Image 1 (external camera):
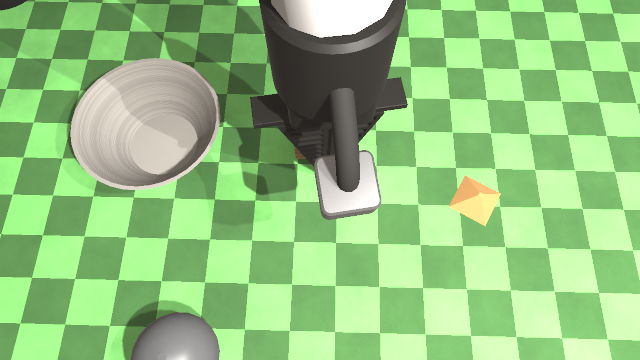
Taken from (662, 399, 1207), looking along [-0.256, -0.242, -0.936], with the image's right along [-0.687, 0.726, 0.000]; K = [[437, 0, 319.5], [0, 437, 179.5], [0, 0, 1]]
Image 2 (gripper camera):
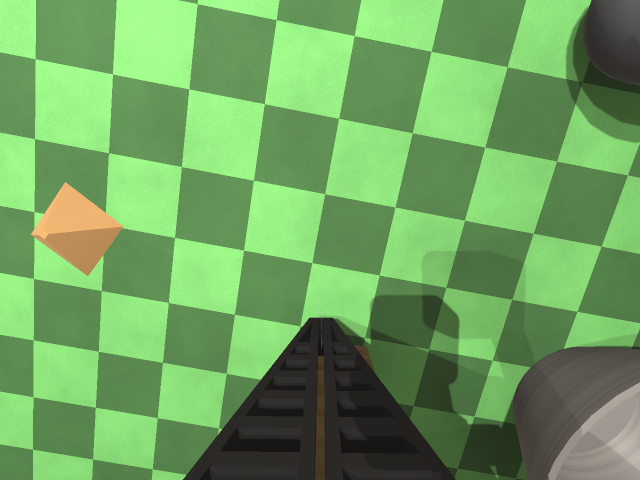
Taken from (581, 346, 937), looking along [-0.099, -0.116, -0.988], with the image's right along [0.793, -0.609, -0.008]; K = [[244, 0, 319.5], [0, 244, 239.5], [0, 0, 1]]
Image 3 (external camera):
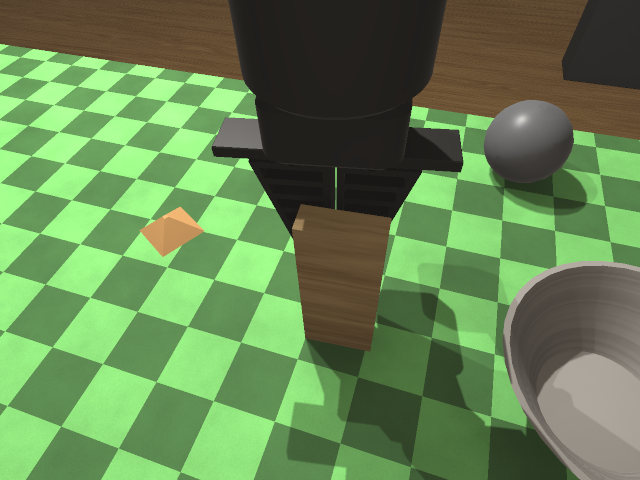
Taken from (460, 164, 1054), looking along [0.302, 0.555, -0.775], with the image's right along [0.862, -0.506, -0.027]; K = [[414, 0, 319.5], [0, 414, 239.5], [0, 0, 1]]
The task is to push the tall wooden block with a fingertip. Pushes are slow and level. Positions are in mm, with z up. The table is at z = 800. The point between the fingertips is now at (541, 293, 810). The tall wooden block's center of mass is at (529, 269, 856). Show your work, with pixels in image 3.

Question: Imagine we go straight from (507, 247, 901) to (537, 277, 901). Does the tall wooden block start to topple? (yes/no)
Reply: Center of mass: (340, 288)
Path: (325, 294) to (346, 221)
The push is 101 mm up, and the edge of the base is 8 mm past the center of mass.
Tipping takes table friction over about 0.1, and most tables have more.
Answer: yes
